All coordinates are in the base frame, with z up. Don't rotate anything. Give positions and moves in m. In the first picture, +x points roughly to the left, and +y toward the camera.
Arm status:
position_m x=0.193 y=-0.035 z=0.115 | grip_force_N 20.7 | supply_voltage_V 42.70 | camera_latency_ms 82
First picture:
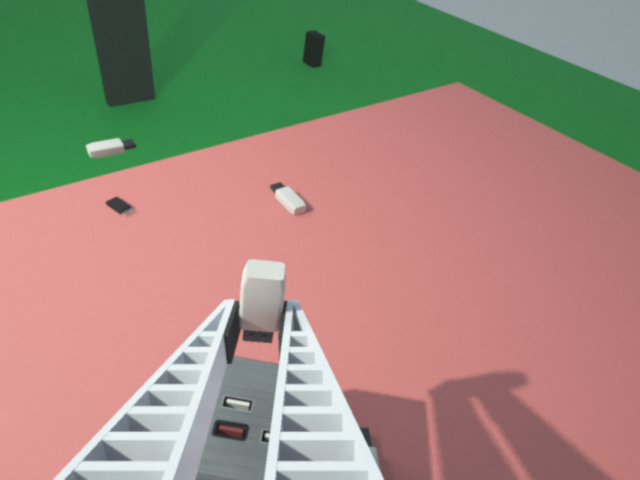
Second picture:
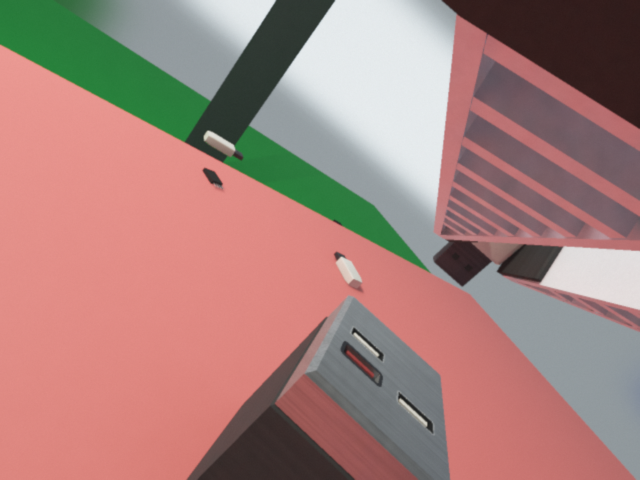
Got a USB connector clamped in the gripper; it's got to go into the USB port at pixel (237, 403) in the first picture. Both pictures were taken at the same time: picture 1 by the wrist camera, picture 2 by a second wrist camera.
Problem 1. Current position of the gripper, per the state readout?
x=0.193 y=-0.035 z=0.115

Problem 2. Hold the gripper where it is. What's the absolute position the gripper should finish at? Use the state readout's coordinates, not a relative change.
x=0.193 y=-0.035 z=0.115
